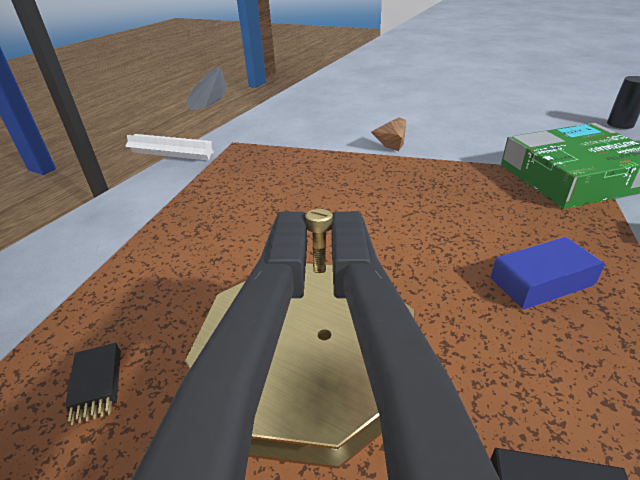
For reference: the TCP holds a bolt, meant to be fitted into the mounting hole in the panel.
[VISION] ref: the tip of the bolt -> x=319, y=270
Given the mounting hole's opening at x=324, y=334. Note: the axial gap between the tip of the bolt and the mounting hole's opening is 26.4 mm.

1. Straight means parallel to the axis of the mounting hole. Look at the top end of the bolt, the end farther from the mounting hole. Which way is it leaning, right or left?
Right

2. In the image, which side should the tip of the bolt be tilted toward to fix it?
Right

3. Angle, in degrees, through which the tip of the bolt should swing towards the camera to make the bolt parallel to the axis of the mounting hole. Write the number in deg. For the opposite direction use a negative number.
-8

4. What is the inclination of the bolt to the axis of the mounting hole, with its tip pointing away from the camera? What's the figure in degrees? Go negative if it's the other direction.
-8

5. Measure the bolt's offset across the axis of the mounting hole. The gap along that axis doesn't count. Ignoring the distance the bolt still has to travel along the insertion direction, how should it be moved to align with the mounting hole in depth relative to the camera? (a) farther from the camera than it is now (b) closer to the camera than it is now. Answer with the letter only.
b

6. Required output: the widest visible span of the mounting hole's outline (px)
14 px

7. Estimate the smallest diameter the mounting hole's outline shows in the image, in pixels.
11 px

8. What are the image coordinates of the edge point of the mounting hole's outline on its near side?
x=324, y=340

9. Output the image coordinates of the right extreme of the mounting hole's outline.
x=331, y=334

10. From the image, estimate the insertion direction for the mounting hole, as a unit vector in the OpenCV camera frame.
[0.04, 0.80, 0.60]

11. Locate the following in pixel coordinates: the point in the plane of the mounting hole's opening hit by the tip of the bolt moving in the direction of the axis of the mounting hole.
x=322, y=319
